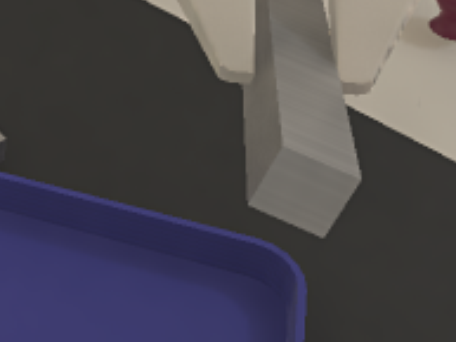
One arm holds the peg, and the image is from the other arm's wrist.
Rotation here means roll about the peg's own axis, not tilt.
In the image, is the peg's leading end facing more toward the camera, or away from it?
toward
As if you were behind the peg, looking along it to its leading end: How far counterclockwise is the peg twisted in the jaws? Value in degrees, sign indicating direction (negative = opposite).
20
